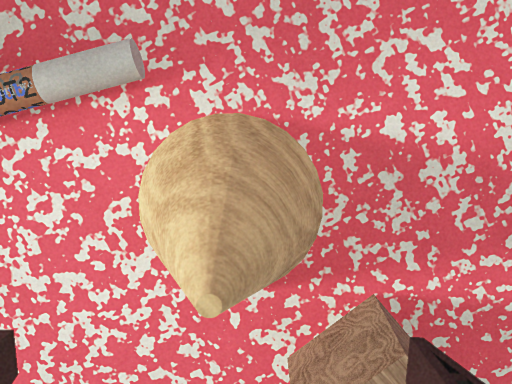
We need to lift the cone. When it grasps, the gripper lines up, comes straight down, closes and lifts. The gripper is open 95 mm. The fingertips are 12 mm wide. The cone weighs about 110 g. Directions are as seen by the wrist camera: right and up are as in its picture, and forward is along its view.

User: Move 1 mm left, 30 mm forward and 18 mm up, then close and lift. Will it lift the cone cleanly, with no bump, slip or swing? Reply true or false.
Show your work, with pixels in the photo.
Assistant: Open fingertips: [59, 259] and [372, 265]
Their height above the table: 70 mm
Way in: clear.
The fingers overlap it by 29 mm from their tips.
Width at the pads: 27 mm
Once gripped, the pads press on it about 20° from head-on.
Weight: about 110 g
Center of mass: [227, 223], 1 mm horizontally from the middle of where it's gripped
The pads can hold that.
Answer: true

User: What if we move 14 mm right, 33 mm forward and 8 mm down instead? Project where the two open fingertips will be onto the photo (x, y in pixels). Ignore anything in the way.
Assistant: [112, 343] and [418, 349]

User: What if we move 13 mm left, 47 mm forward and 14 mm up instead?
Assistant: [44, 265] and [325, 270]
